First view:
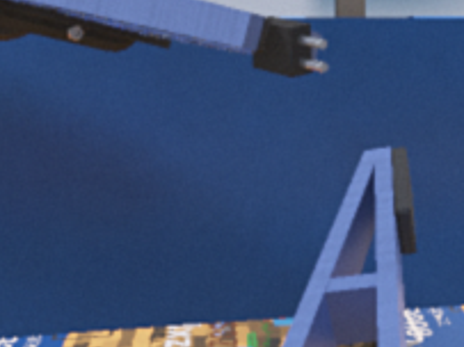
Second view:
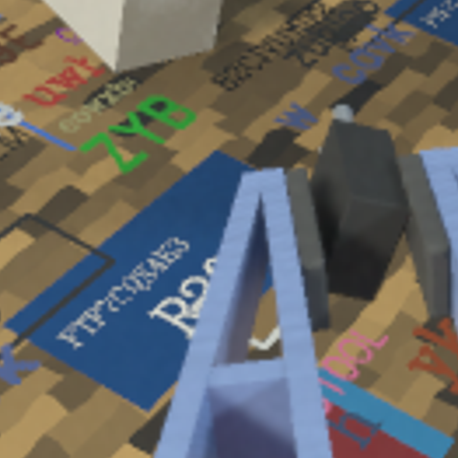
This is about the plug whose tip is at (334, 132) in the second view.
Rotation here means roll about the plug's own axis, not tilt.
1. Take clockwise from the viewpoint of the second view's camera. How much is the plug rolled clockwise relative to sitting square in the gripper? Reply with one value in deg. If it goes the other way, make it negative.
22.2
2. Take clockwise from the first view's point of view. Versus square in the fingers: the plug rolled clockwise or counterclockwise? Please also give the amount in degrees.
counterclockwise, 22.2°
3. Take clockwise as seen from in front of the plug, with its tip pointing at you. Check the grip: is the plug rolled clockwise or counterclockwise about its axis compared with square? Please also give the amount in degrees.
counterclockwise, 22.2°
